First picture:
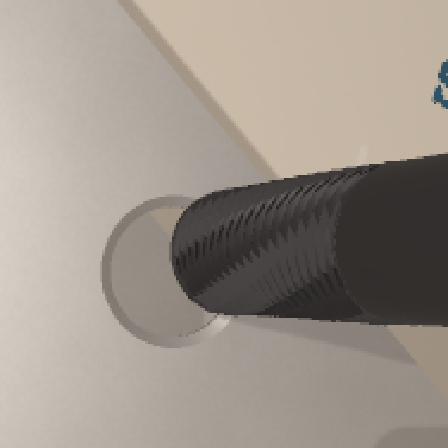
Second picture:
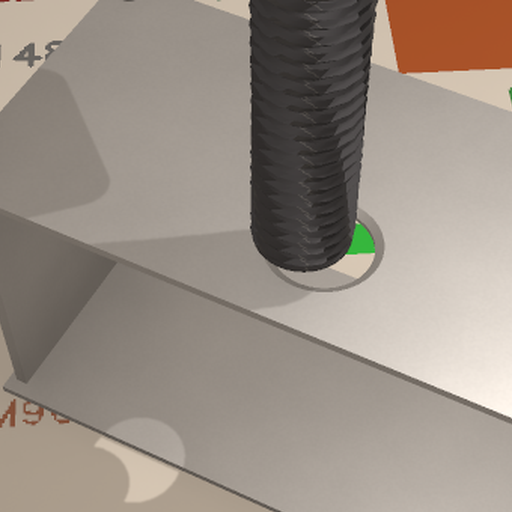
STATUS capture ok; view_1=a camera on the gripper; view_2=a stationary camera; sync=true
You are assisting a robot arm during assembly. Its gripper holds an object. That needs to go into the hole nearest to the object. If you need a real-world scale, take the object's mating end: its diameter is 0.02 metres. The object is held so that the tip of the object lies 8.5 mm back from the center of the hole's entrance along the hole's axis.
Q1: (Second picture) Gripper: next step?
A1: Move the object 4.0 mm to the right and 5.3 mm away from the viewer. Then slide it straight in.
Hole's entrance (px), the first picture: [175, 272]
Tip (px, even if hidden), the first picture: [227, 252]
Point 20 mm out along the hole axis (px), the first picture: [217, 273]
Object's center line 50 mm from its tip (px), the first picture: [363, 245]
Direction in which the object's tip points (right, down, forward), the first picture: [-0.34, -0.05, 0.94]
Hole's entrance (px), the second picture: [322, 243]
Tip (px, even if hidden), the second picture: [302, 234]
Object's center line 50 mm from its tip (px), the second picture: [312, 22]
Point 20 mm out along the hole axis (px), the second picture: [327, 171]
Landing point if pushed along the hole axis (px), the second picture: [301, 263]
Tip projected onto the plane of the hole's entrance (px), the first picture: [209, 252]

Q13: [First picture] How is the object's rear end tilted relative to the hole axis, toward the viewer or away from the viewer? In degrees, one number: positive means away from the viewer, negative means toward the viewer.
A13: 0
